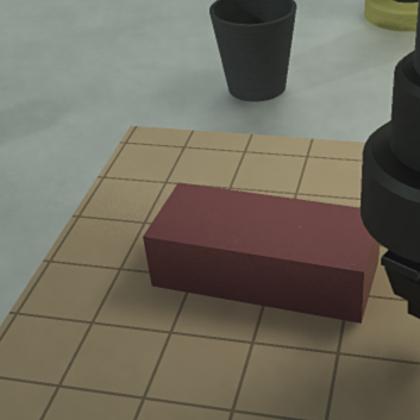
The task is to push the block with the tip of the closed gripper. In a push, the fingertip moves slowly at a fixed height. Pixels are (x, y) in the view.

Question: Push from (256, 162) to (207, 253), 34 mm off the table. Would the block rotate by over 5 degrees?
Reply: Yes

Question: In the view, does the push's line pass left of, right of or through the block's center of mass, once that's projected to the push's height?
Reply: Left of it

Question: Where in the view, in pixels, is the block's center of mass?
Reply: (264, 249)

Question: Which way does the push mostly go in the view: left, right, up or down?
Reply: down
